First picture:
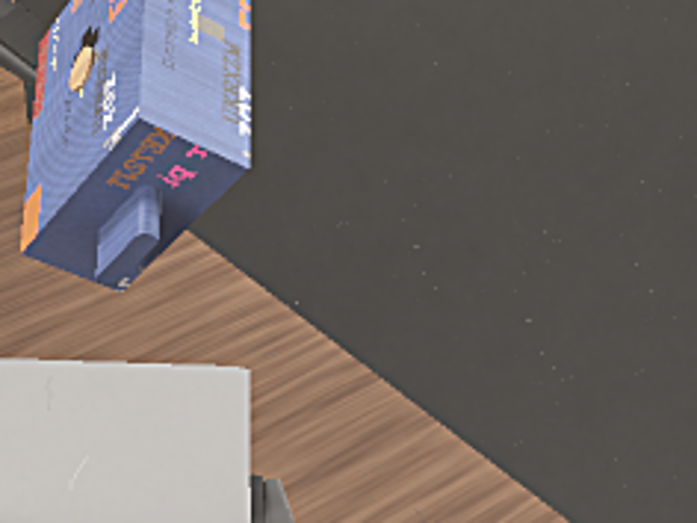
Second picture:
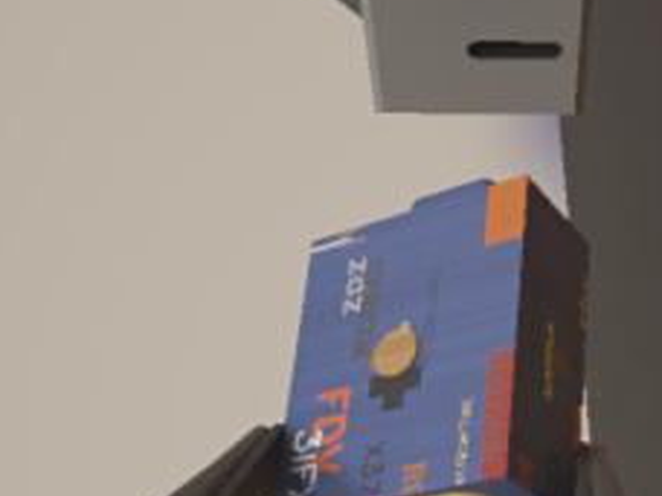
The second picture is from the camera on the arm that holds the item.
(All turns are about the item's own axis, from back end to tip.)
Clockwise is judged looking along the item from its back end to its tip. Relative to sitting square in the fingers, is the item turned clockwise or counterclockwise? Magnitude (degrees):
counterclockwise, 30.9°

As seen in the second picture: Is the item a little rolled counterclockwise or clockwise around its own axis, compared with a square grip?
counterclockwise

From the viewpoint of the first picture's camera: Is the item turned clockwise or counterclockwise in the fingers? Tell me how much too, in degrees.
clockwise, 30.9°

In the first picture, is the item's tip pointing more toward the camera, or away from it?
toward
